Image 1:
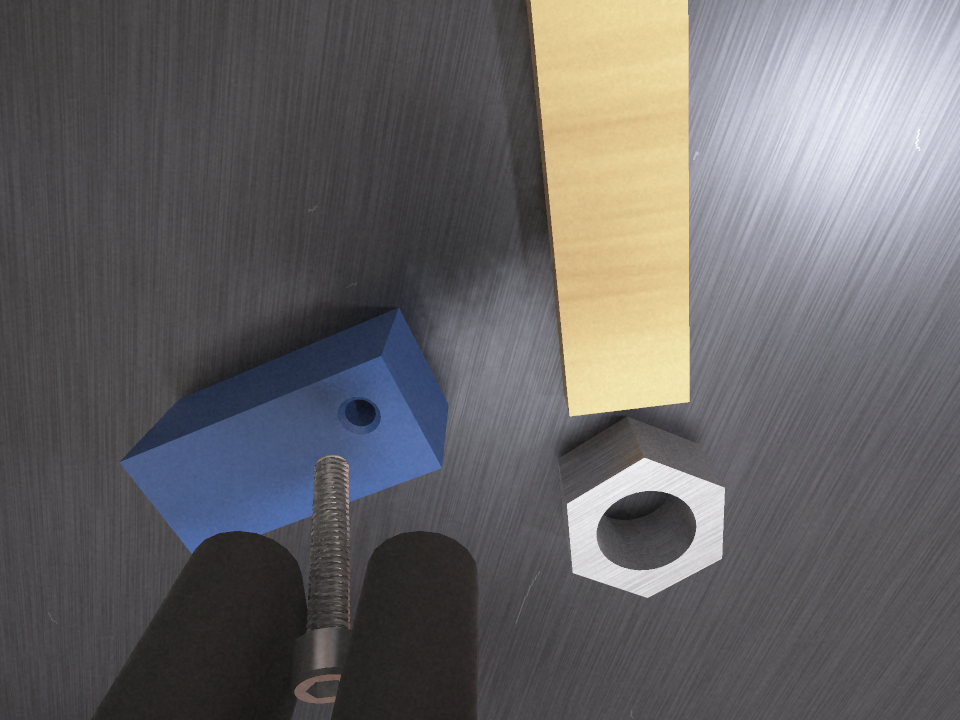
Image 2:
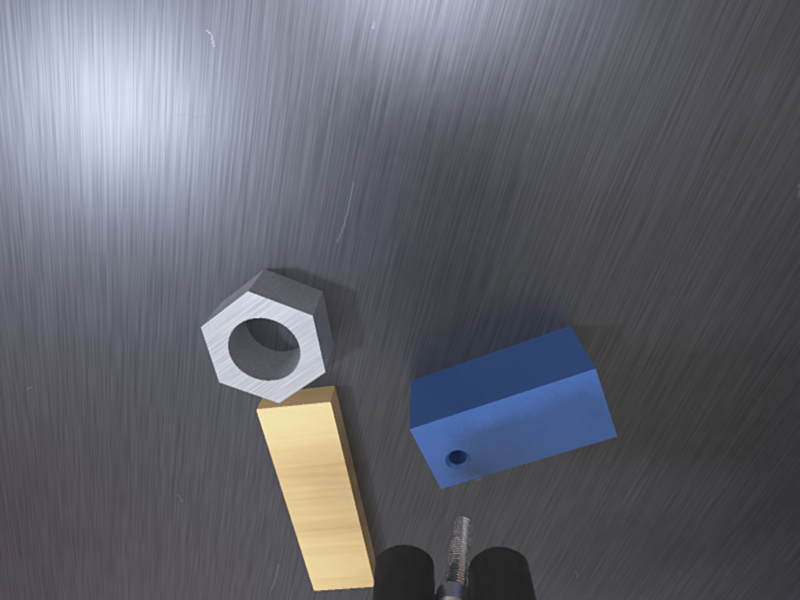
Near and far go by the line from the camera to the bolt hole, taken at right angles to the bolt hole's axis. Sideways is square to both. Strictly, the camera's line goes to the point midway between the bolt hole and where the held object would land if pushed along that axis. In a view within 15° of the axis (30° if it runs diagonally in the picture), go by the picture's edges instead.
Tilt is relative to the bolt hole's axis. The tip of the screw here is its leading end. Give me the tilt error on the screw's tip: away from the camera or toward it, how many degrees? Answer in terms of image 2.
Away from the camera, 17°

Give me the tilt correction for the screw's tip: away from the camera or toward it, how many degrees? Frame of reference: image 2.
Toward the camera, 17°

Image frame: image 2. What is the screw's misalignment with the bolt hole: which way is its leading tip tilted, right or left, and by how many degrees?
Right, 8 degrees

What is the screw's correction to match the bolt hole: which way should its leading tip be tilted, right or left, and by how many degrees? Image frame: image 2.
Left, 8 degrees

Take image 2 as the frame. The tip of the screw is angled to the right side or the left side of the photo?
It is angled to the right side.

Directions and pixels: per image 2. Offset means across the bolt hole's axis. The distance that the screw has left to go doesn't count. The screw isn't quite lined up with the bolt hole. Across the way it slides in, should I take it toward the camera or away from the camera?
toward

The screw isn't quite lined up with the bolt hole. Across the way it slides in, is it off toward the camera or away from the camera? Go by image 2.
away

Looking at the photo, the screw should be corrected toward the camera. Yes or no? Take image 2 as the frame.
Yes
